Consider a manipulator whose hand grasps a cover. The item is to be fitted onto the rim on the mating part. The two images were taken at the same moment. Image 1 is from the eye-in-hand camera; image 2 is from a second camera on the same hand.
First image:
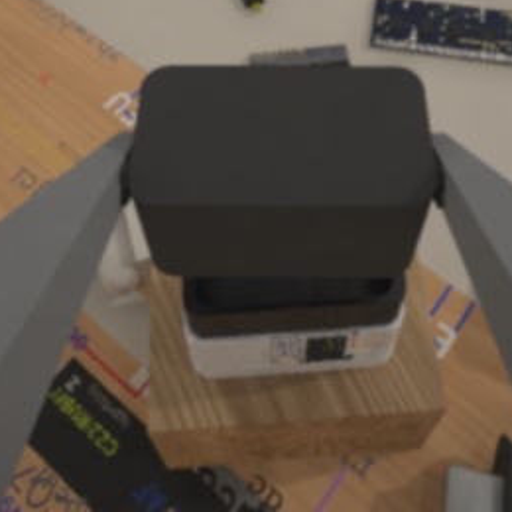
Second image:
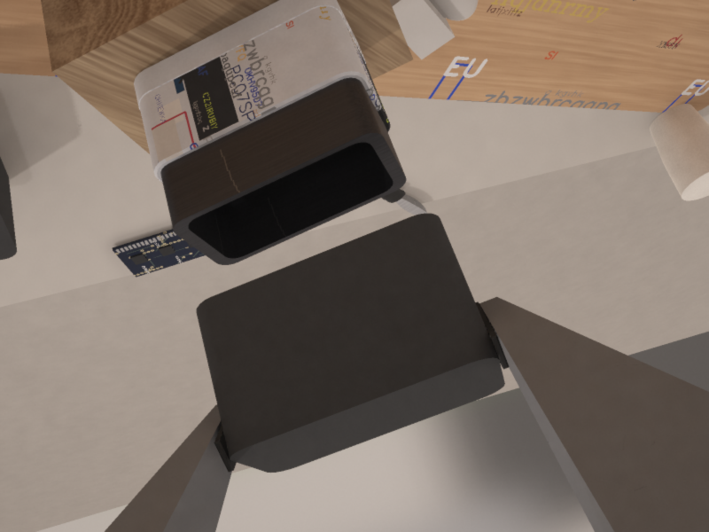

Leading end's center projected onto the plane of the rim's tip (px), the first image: [281, 252]
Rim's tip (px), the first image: [291, 251]
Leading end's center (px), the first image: [281, 210]
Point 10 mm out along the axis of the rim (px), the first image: [292, 234]
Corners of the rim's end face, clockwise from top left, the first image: [182, 206], [390, 192], [410, 300], [182, 317]
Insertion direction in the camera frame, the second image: [-0.29, -0.85, 0.43]
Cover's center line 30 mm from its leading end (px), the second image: [369, 404]
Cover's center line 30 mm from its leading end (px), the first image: [282, 140]
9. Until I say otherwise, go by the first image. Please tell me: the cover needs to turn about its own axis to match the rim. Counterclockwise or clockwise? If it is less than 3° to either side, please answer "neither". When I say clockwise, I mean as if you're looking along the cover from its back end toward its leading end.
Counterclockwise
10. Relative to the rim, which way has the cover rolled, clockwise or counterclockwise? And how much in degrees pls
Clockwise, 4°
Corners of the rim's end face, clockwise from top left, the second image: [166, 227], [378, 127], [410, 184], [224, 268]
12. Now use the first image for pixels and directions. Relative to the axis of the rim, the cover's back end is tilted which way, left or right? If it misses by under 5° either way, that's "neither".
neither
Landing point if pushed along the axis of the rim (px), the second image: [302, 200]
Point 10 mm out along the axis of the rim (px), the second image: [304, 239]
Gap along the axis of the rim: 23.1 mm
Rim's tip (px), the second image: [293, 204]
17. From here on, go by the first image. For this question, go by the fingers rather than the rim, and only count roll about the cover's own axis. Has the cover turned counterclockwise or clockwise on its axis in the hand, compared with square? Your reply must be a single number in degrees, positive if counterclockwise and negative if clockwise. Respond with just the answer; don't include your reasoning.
0
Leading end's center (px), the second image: [329, 282]
